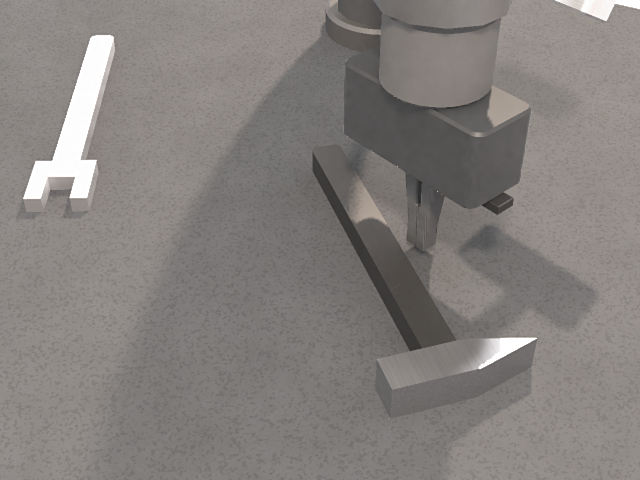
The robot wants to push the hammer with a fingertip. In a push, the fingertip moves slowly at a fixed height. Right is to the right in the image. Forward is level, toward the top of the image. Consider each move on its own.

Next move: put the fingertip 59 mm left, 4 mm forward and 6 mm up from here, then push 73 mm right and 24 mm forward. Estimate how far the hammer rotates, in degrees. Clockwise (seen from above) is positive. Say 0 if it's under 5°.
29

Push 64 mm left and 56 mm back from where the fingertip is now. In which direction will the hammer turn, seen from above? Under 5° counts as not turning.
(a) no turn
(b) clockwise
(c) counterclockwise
c

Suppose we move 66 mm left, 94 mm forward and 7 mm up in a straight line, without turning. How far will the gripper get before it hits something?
About 36 mm

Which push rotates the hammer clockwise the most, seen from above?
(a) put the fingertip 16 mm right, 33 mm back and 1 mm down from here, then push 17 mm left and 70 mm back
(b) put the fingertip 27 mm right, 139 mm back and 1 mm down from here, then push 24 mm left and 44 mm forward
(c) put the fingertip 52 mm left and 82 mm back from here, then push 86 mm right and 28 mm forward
(c)

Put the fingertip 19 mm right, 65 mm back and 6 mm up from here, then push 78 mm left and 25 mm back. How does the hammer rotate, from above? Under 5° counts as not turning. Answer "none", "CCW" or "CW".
CCW

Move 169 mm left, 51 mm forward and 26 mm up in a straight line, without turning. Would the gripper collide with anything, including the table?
Yes.

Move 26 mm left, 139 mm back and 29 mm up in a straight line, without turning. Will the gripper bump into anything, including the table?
Yes.

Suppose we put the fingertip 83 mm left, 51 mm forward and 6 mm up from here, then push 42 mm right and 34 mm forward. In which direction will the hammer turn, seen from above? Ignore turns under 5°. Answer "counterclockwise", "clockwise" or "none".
clockwise

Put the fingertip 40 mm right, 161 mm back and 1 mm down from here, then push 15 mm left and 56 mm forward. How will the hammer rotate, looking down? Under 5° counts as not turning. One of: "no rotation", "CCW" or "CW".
CCW
